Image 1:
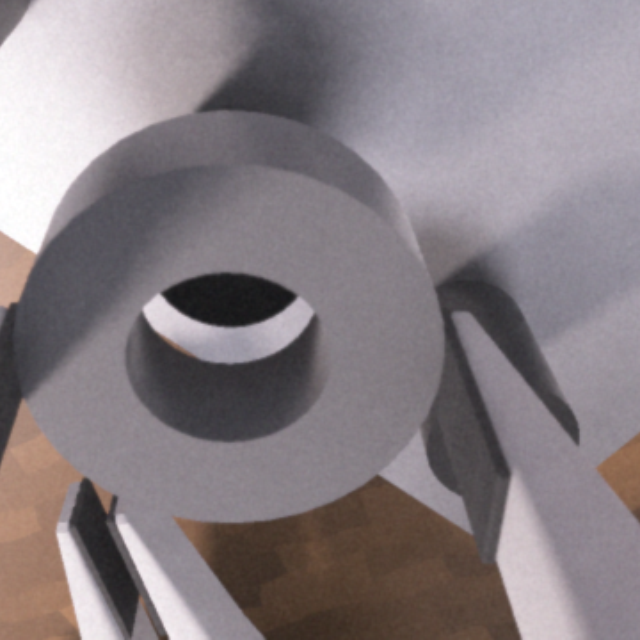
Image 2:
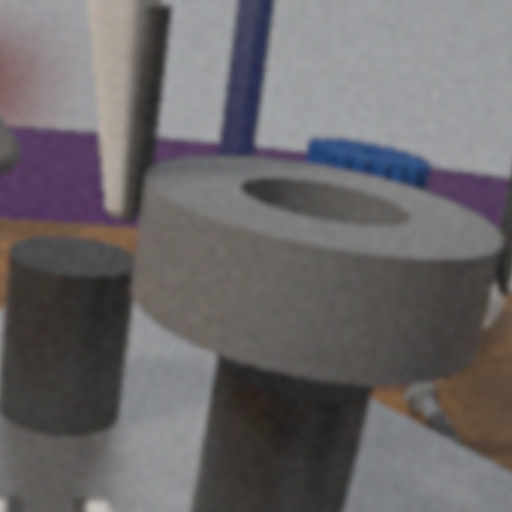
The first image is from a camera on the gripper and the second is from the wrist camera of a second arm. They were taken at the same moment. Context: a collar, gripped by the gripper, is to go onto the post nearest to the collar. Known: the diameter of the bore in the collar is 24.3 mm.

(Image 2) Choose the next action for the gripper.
It's lined up and straight, so slide it straight on.
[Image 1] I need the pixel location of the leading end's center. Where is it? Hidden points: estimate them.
(228, 288)
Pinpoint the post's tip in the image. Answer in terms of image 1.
(229, 257)
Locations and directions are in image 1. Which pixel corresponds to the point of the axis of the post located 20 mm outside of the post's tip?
(229, 336)
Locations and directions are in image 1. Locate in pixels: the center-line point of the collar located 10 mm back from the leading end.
(228, 329)
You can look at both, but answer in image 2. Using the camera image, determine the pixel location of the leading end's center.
(305, 312)
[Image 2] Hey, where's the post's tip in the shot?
(296, 366)
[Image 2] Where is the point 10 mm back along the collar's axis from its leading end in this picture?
(317, 246)
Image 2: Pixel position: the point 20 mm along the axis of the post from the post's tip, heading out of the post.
(320, 235)
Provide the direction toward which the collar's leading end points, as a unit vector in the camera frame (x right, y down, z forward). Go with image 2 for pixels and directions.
[-0.09, 0.91, 0.42]
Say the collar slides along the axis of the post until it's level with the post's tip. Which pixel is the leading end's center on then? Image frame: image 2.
(295, 366)
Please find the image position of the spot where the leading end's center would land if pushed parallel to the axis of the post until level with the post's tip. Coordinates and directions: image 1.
(228, 258)
